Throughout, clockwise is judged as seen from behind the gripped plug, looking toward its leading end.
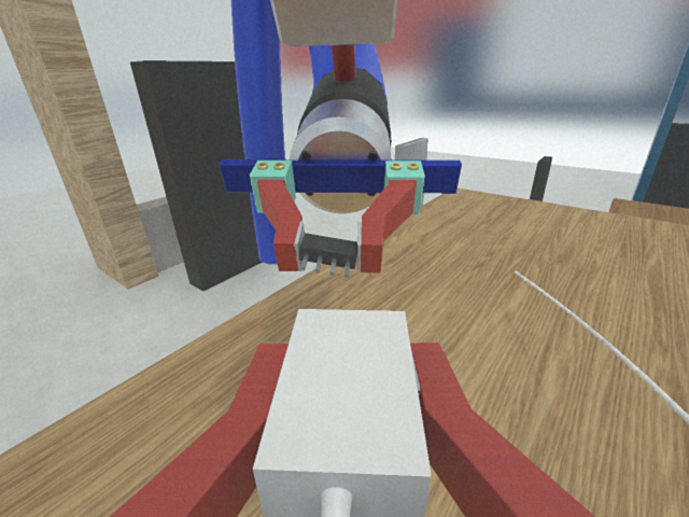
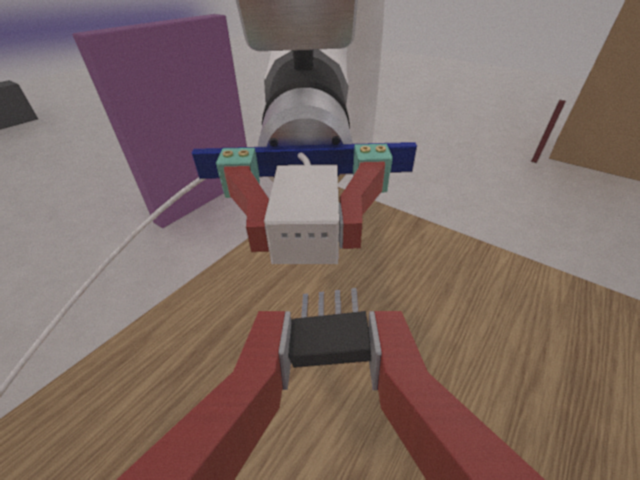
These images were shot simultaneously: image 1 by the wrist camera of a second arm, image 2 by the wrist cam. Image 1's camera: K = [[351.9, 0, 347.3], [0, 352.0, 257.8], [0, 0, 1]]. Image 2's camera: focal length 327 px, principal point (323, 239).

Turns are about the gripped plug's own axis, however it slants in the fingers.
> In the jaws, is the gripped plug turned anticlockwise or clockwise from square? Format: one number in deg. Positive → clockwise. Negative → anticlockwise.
-10
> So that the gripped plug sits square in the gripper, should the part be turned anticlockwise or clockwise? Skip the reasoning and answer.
Clockwise
